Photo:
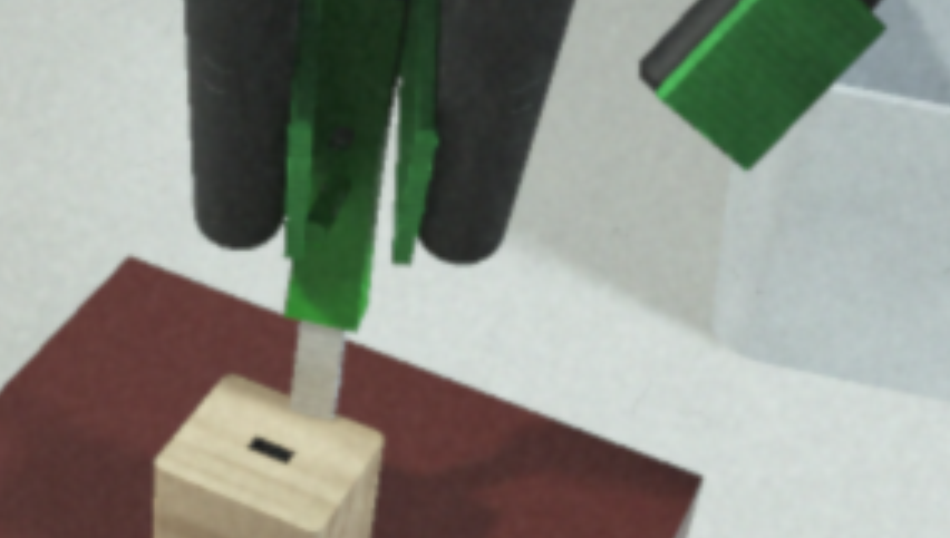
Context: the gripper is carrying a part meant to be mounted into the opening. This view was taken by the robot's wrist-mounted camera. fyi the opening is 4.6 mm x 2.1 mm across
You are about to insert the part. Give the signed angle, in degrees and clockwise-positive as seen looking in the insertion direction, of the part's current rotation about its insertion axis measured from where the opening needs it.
-11°
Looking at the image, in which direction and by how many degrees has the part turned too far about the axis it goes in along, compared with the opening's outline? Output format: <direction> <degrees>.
counterclockwise 11
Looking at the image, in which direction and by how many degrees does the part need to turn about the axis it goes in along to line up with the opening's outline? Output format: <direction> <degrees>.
clockwise 11
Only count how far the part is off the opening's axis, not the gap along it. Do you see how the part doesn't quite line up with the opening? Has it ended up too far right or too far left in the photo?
It's ended up too far right.
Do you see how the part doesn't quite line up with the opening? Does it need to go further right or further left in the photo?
It needs to go further left.
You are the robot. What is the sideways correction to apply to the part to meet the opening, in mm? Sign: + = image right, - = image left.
-4 mm
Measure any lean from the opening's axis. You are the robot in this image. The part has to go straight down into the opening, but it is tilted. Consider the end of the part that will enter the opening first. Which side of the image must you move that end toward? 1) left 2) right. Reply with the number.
2
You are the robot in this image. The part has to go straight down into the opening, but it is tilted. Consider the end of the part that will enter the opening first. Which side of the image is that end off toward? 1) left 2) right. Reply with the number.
1
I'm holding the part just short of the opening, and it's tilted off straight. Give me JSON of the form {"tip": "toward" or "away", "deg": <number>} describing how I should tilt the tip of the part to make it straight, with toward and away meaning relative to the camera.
{"tip": "away", "deg": 6}
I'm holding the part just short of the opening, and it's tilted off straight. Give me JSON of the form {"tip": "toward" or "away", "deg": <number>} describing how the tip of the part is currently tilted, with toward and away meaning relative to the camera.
{"tip": "toward", "deg": 6}
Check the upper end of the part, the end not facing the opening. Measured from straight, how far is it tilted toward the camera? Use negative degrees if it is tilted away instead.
-6°
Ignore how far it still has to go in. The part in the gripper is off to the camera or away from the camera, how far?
Away from the camera, 6 mm.
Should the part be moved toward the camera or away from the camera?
toward the camera
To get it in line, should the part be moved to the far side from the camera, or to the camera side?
To the camera side, 6 mm.
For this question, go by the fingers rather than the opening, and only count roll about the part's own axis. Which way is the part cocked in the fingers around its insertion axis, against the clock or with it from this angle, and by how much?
With the clock, 13°
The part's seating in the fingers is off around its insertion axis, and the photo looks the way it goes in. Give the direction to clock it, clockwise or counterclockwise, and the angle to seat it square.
counterclockwise, 13°
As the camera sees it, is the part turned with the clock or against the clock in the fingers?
with
